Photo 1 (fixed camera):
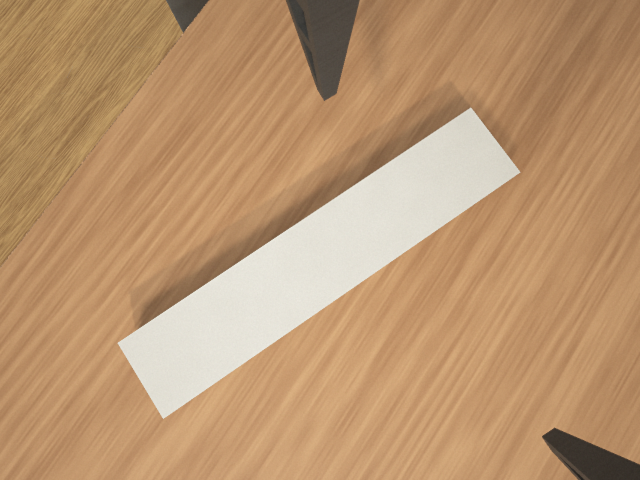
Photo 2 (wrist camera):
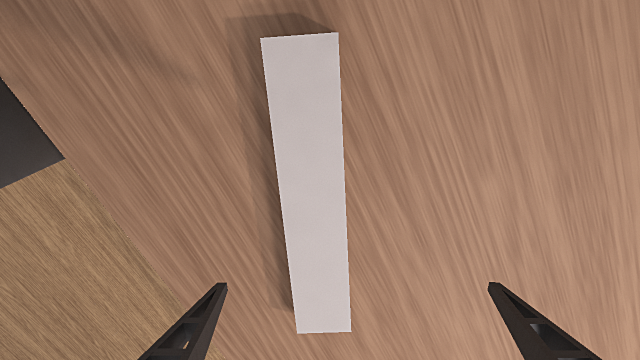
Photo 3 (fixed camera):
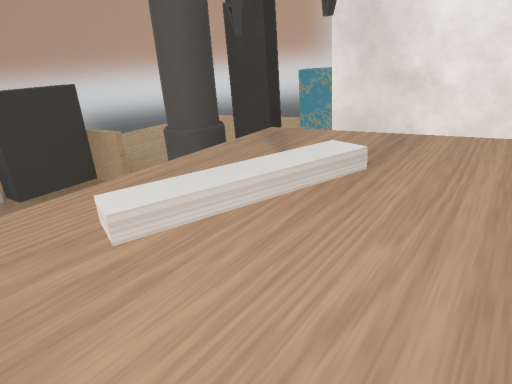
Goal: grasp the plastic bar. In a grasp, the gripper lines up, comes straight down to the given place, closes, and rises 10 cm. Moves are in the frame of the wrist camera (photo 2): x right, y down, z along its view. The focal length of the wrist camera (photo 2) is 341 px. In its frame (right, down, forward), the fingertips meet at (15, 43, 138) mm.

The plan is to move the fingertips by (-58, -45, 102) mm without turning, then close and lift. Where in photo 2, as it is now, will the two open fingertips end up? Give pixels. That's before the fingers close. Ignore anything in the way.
(184, 178) and (333, 176)

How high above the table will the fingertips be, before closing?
11 mm

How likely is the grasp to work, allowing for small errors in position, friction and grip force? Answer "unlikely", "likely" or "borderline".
unlikely
